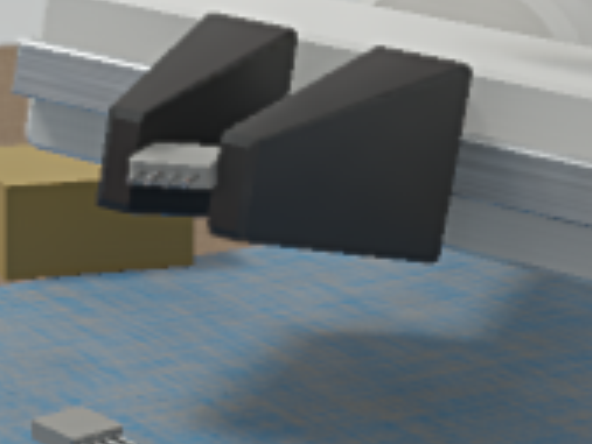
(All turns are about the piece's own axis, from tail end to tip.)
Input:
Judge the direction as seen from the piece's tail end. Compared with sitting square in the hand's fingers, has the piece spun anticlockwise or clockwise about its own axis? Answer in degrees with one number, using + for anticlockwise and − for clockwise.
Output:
-7
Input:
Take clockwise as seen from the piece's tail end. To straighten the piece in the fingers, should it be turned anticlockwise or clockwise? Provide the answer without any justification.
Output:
Anticlockwise
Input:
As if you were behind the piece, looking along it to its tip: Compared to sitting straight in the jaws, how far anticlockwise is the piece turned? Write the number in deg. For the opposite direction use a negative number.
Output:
-7
